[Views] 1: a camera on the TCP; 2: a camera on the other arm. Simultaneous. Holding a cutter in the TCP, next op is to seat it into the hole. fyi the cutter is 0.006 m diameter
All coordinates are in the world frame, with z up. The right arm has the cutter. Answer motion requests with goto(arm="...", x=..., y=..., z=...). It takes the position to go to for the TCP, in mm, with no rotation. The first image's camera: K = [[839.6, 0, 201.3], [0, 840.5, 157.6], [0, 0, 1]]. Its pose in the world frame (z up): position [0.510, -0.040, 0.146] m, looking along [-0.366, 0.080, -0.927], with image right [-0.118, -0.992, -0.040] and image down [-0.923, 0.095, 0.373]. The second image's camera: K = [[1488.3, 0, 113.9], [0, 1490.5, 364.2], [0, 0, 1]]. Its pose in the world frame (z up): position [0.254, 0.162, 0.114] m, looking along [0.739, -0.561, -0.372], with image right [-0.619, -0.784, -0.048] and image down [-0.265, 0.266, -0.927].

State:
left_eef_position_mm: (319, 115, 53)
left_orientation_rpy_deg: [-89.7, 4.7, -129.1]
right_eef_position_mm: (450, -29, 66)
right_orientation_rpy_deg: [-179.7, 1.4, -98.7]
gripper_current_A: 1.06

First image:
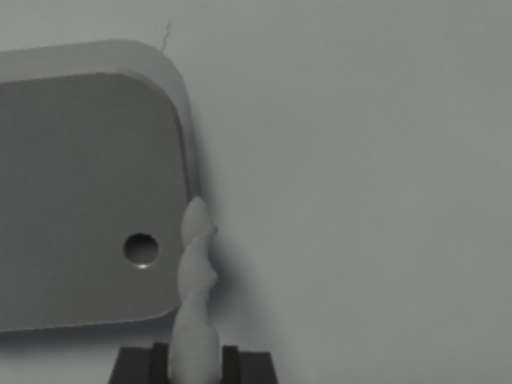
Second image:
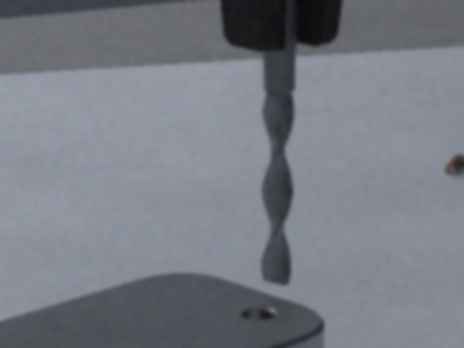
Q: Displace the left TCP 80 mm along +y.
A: goto(arm="left", x=319, y=195, z=53)

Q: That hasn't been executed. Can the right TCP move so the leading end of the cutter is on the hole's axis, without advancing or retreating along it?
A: goto(arm="right", x=443, y=-18, z=66)
